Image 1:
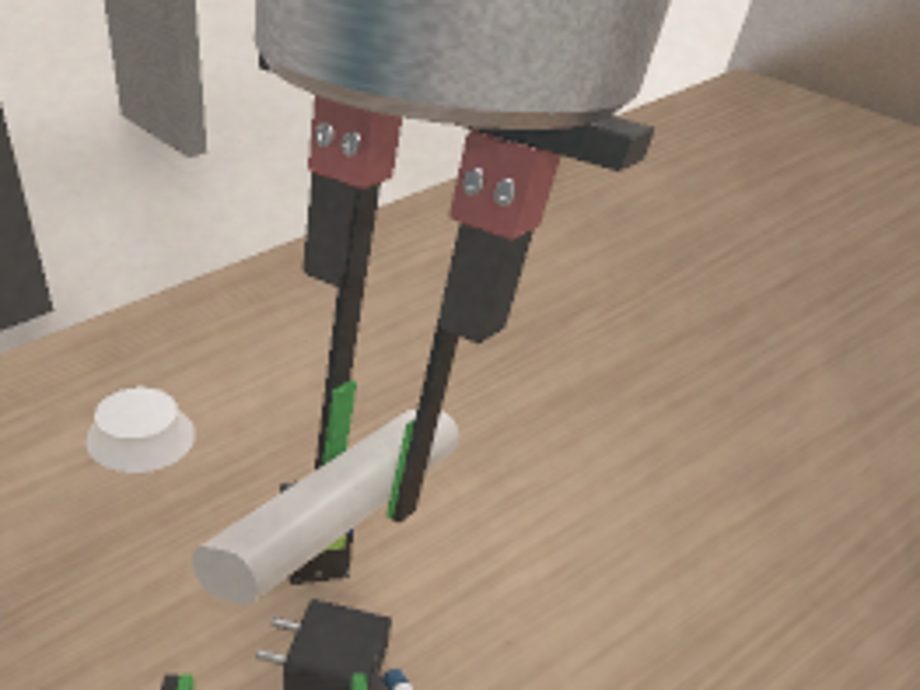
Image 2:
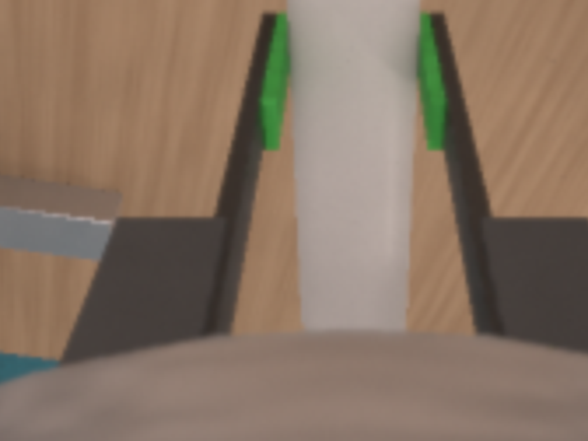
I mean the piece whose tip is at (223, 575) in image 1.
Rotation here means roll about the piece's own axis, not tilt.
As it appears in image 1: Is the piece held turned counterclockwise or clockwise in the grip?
counterclockwise
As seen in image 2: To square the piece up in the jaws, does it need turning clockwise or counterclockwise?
counterclockwise
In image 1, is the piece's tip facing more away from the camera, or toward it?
toward
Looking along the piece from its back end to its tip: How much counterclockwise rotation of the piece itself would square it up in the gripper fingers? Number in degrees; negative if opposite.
20
